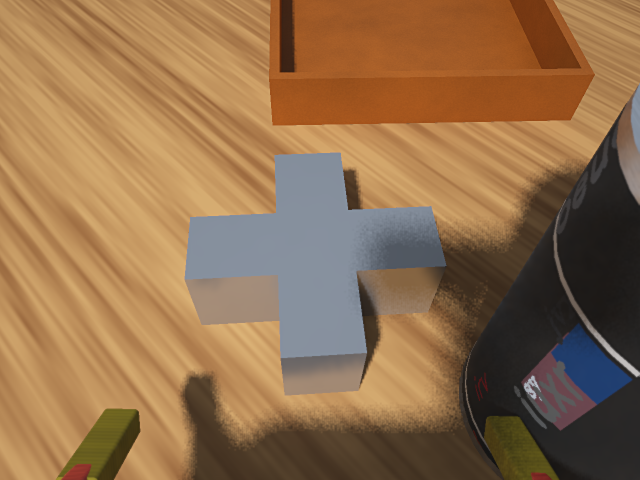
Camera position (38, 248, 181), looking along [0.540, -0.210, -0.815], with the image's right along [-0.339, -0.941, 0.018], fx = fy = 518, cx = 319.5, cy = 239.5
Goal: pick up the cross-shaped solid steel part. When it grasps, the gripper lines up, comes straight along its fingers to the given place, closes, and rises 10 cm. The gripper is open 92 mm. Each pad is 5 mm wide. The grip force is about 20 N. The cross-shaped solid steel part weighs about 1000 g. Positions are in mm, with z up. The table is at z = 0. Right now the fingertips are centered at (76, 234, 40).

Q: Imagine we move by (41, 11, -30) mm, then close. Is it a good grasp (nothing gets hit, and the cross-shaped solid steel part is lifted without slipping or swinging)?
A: No.
